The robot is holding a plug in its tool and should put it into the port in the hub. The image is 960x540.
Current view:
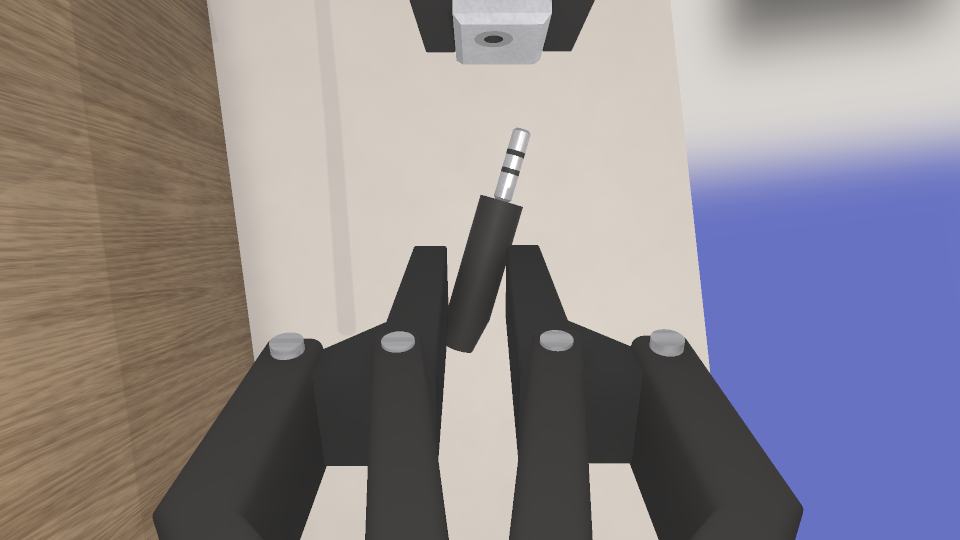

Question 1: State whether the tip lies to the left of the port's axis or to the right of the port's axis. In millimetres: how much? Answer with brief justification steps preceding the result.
Tip at [522, 129], port at [493, 39]
Gap along the axis ≈ 18.1 mm
Pushed straight in, it lands at [521, 36]
Its miss has a component of 27.9 px right
Scale that way ≈ 5.21 px/mm
Offset = 27.9 / 5.21 = 5.4 mm
Answer: right, 5.4 mm

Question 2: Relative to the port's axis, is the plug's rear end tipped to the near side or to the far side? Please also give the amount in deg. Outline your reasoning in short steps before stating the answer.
If it were straight, the plug would be seen about 75° from end-on
It's seen about 83° from end-on
Its rear end leans 83 - 75 = 8° to the far side, so its tip points to the near side
Answer: far side, 8°
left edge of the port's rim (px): [483, 39]
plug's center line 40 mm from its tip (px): [464, 329]
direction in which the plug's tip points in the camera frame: [0.28, -0.96, -0.10]
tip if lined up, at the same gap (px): [494, 131]
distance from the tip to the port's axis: 5.5 mm
